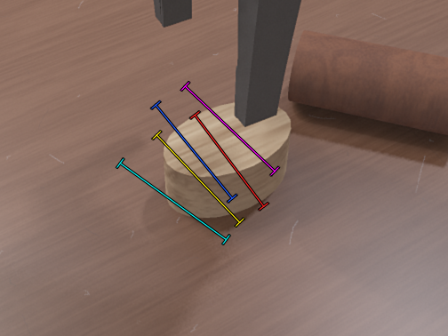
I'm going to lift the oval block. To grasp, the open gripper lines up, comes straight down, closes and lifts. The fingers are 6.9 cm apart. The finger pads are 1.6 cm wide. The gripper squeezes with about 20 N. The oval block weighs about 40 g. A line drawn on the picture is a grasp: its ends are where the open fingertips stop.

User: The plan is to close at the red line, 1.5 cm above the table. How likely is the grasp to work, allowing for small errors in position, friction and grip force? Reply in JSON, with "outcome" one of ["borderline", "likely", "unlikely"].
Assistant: {"outcome": "likely"}
